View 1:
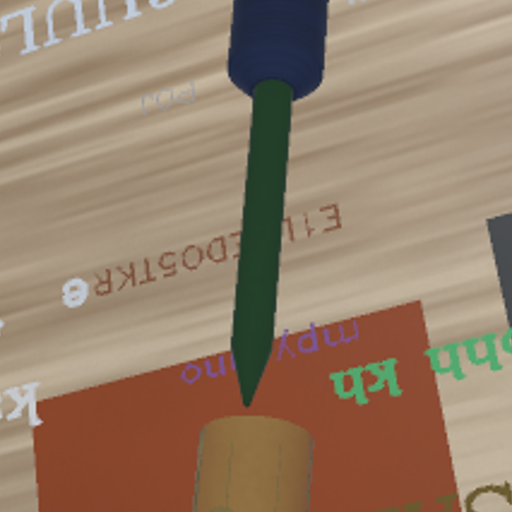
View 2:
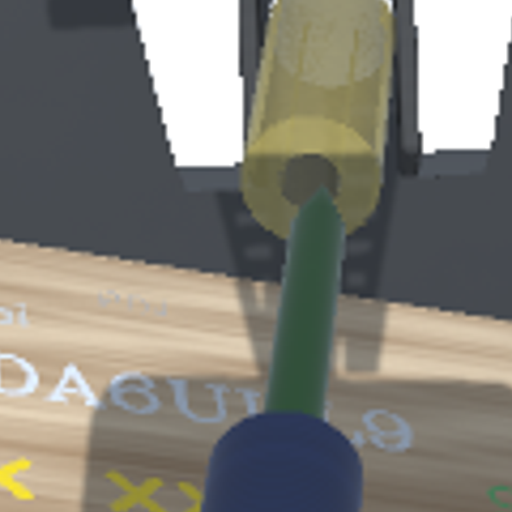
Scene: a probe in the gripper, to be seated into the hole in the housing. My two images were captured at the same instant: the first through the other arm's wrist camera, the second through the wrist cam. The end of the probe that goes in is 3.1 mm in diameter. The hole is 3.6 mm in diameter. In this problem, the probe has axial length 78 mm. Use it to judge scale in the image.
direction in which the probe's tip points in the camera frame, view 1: [-0.08, 0.94, -0.34]
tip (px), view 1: (246, 405)
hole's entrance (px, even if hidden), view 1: (256, 438)
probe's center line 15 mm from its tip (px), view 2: (304, 329)
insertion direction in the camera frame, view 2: [0.11, -0.65, 0.75]
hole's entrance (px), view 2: (310, 181)
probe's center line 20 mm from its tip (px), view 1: (267, 165)
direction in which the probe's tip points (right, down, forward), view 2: [0.11, -0.65, 0.75]
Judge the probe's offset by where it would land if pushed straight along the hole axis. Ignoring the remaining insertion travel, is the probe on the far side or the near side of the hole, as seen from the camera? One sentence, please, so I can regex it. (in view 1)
It is on the near side.
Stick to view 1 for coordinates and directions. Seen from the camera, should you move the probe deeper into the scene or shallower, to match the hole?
Deeper
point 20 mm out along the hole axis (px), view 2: (284, 368)
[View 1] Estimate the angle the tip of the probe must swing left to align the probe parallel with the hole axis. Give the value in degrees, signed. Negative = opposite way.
0
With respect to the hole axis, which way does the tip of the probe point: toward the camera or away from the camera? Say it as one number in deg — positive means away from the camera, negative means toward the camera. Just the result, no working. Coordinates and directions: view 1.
0
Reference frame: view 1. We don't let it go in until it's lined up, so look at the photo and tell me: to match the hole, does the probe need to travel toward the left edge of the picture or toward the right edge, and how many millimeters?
Toward the right edge, 1 mm
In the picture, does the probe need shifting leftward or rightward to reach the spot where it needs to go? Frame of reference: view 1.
It needs shifting rightward.
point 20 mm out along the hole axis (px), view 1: (276, 195)
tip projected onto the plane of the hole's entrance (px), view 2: (325, 171)
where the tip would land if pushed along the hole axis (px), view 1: (244, 434)
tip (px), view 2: (323, 189)
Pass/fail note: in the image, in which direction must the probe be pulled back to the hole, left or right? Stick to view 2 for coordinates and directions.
Left
